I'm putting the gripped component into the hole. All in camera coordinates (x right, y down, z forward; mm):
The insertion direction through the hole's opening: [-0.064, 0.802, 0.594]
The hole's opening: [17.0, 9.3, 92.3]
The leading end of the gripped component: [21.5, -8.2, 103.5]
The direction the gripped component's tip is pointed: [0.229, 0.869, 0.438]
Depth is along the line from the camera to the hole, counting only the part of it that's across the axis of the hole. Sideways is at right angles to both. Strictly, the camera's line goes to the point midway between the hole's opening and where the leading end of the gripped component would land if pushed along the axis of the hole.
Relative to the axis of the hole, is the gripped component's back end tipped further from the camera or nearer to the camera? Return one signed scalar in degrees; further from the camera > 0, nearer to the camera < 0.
5
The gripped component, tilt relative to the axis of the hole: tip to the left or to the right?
right
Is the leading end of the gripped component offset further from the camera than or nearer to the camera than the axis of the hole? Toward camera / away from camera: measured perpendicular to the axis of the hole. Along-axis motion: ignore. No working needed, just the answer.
further
